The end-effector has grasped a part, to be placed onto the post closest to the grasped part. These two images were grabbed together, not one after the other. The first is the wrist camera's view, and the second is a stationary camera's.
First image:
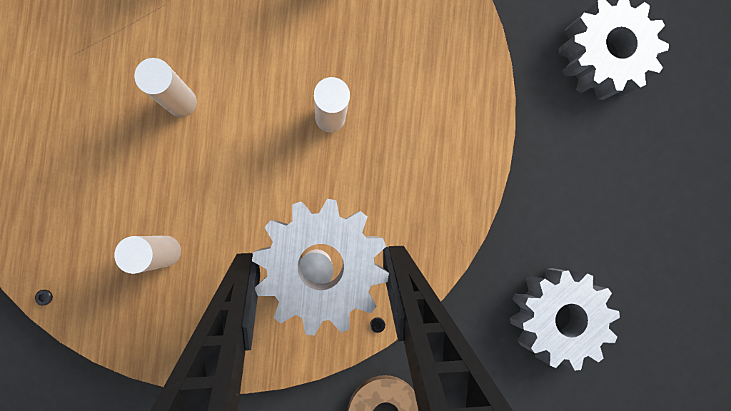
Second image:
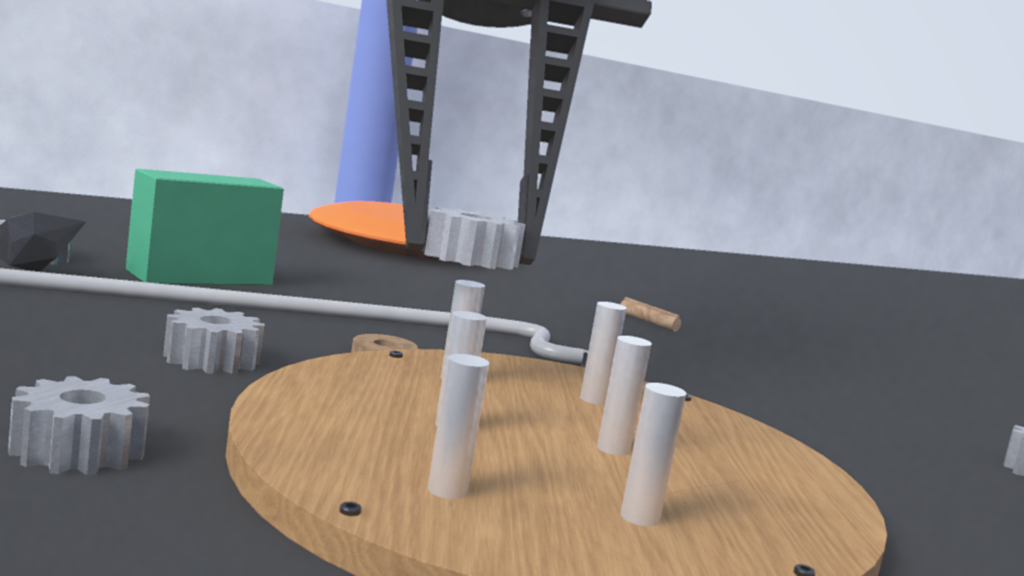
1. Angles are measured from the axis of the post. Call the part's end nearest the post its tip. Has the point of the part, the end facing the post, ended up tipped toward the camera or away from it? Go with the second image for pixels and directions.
Toward the camera
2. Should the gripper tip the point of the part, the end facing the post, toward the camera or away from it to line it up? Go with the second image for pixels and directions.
Away from it
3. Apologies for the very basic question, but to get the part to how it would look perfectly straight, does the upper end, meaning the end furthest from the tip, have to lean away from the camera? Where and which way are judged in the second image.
No
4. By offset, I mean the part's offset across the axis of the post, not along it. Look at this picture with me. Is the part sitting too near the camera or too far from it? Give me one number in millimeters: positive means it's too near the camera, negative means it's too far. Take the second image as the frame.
+2.8 mm
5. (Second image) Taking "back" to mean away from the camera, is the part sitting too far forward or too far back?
too far forward
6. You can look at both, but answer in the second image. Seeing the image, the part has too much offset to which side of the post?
The left
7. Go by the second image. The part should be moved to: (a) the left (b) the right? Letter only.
b
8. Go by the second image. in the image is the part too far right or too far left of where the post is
too far left
